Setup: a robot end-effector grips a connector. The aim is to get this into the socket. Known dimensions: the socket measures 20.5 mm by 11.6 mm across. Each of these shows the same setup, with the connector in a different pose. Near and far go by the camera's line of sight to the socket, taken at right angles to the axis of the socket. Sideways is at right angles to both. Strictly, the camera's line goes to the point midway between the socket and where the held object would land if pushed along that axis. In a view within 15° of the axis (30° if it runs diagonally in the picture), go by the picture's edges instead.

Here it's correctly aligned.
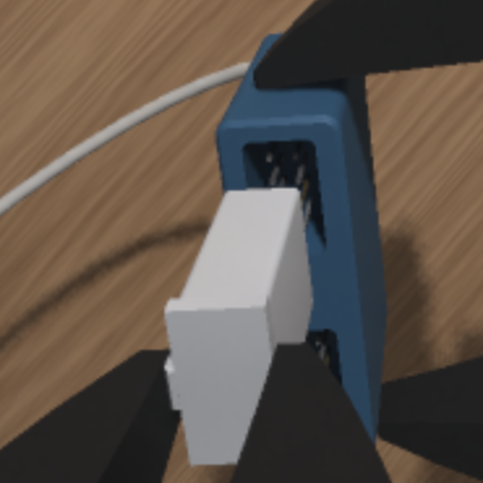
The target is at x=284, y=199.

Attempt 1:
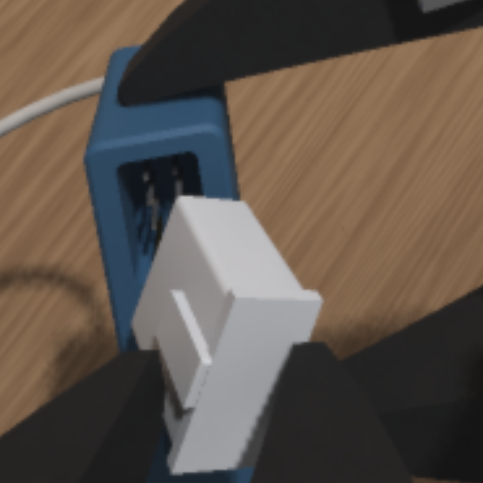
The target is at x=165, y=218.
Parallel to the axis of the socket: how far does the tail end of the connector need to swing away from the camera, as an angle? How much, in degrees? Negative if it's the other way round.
2
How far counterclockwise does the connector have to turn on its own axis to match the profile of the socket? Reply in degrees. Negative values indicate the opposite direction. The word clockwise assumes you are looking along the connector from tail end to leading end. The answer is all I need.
27
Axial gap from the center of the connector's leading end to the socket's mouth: 8.8 mm

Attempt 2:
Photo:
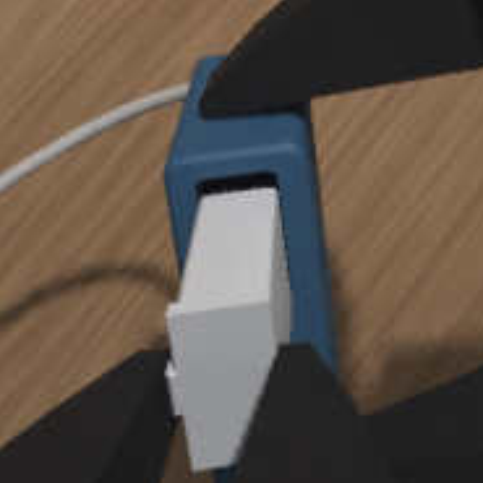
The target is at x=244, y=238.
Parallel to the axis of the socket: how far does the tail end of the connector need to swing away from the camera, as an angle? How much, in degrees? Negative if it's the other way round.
0
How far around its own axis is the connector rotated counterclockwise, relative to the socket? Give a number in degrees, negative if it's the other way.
0
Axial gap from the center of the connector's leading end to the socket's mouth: 0.2 mm

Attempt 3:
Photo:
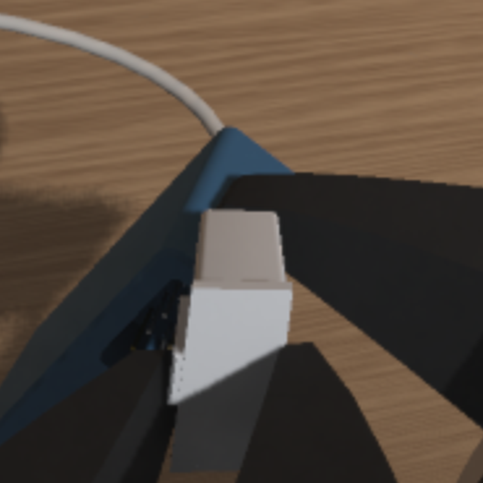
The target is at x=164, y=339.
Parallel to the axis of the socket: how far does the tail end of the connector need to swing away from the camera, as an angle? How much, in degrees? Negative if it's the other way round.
17
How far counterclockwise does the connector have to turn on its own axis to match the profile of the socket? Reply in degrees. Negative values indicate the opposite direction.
-33
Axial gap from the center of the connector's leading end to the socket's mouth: 3.5 mm

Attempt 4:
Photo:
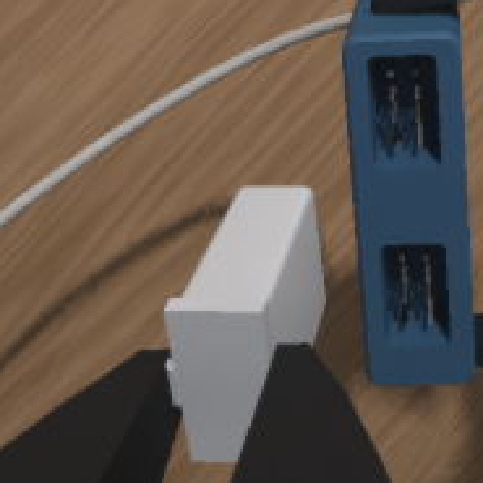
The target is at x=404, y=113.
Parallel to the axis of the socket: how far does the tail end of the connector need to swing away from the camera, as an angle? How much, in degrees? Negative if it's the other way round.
-5
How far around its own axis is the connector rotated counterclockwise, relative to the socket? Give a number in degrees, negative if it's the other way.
1
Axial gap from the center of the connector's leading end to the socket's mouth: 23.3 mm

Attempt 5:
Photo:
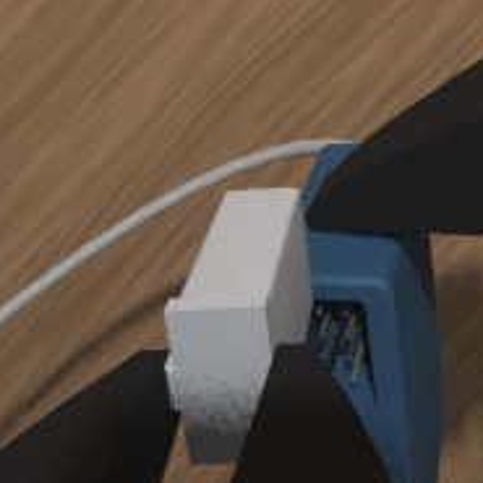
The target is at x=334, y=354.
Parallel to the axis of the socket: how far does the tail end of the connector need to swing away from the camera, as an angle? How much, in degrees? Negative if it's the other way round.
5
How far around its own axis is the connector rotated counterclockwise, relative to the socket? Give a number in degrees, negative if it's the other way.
0
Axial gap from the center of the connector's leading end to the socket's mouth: 2.2 mm

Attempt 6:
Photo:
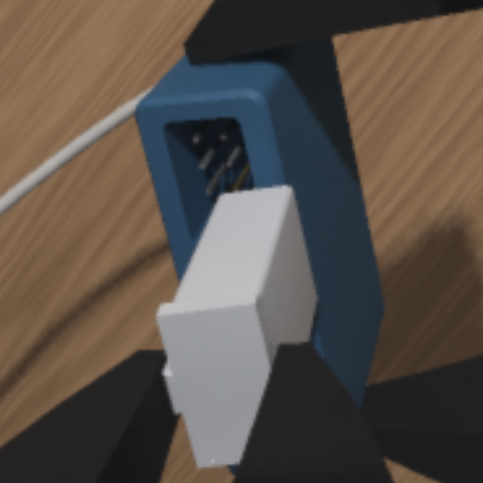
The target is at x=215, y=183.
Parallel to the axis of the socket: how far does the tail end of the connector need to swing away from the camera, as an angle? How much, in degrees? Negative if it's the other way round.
4
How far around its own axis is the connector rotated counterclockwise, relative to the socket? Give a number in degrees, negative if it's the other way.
0
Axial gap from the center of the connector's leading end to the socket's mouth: 0.7 mm
